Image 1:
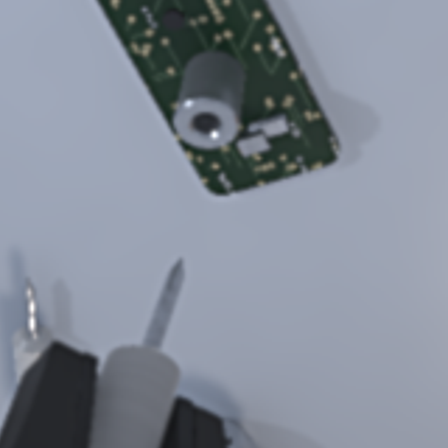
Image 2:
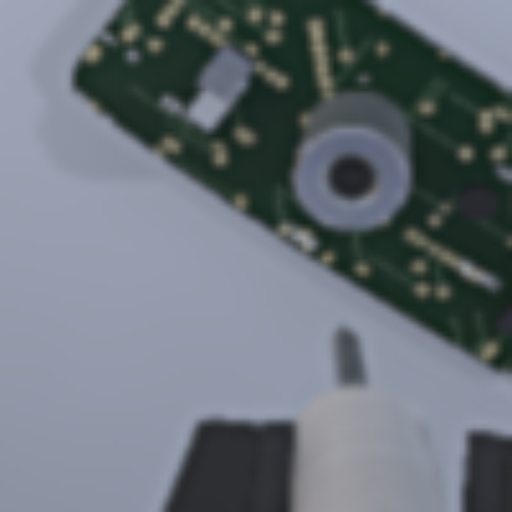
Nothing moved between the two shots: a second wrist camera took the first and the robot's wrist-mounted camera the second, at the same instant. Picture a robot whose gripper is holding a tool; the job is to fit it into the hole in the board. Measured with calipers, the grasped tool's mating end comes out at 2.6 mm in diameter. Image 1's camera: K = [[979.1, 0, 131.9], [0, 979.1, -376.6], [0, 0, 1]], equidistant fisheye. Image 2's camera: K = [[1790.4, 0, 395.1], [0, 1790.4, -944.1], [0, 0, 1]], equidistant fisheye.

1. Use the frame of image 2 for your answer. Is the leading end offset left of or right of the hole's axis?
Right
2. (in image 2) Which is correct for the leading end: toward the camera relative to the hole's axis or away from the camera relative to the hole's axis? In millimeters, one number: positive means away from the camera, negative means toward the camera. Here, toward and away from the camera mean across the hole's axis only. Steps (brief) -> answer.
Image 2: leading end at (341,326), hole at (351,179)
Image 1: leading end at (181,258), hole at (206,124)
Let g be the gap along the axis, d the offset away from image 2's camera, and s the offset to the right in image 2
s ≈ 1.0 mm
In image 2 it looks 12.6 mm out along the axis: 0.3 g + 0.95 d - 0.01 s = 12.6
In image 1 it looks 20.3 mm out along the axis: 0.61 g - 0.68 d - 0.4 s = 20.3
Solving: g = 36.0 mm, d = 1.9 mm
So: 1.9
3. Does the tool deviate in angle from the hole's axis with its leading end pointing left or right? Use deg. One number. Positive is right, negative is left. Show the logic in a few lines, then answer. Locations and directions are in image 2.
Leading end at (341,326)
30 mm back along its center line: (366,488)
If it were straight, that would be at (319,484)
The difference has a component of 47.1 px right
At about 15.72 px/mm, that's 47.1 / 15.72 = 3.0 mm
Its tail end leans asin(3.0 / 30) = 6° that way, so its leading end points left
So: -6
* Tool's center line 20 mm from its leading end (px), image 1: (148,354)
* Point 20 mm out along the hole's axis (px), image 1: (192,198)
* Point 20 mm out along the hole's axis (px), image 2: (341,242)
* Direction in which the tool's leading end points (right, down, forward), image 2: [-0.08, 0.31, 0.95]
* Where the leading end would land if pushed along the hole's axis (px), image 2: (358,198)
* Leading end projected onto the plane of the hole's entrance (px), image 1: (208,115)
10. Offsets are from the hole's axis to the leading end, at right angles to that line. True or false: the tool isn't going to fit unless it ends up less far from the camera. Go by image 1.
False
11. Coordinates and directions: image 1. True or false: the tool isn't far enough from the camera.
True
